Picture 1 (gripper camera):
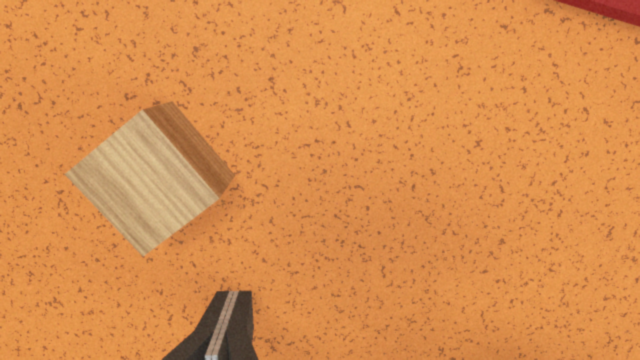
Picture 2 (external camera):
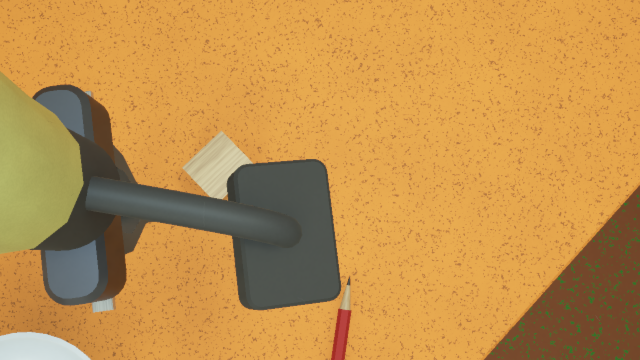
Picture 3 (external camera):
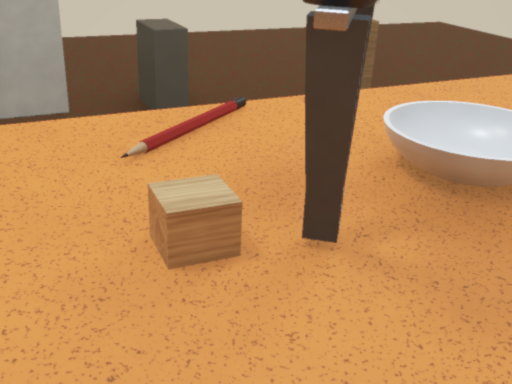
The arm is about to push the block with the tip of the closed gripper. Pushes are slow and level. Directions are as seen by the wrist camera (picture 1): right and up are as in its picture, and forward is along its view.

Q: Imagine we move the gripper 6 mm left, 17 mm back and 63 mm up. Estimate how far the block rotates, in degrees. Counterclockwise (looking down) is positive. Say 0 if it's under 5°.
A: 45

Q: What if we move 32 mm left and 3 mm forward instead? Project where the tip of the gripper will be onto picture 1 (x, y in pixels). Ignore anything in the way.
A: (156, 307)
